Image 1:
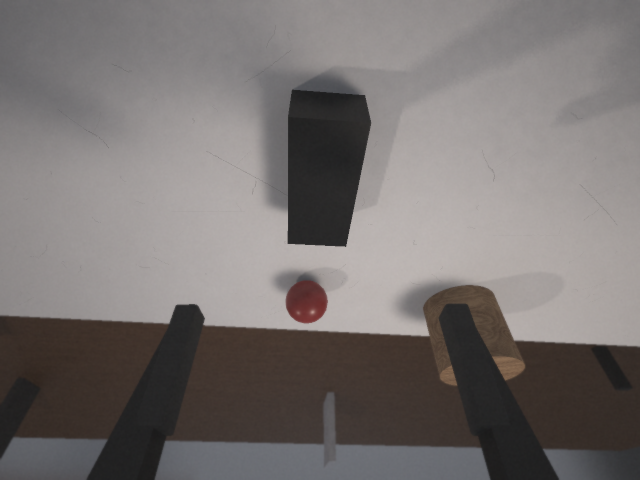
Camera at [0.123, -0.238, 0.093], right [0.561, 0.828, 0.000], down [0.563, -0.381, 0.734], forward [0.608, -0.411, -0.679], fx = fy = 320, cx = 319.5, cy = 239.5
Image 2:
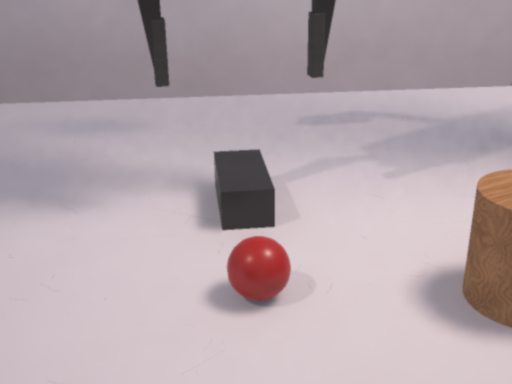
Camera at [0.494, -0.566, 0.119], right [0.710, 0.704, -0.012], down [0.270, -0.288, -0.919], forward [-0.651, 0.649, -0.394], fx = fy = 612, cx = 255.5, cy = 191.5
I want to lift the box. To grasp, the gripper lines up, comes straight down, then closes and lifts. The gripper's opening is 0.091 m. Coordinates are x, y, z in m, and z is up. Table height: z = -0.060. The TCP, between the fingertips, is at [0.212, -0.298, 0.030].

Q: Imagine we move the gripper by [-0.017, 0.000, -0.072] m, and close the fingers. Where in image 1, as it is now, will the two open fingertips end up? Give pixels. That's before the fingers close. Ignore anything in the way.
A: [212, 170] and [393, 169]

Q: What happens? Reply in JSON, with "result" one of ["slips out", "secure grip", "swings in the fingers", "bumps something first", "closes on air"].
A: {"result": "secure grip"}
